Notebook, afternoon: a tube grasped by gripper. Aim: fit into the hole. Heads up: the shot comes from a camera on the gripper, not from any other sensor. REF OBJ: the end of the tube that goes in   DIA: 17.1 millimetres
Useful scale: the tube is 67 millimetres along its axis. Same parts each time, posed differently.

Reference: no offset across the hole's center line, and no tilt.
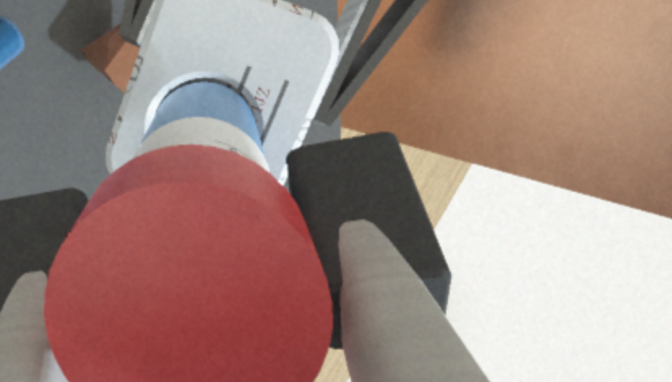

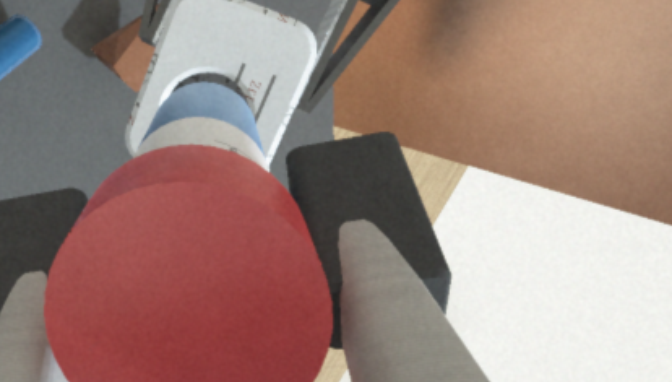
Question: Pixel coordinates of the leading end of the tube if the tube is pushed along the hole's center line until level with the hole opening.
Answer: (206,105)
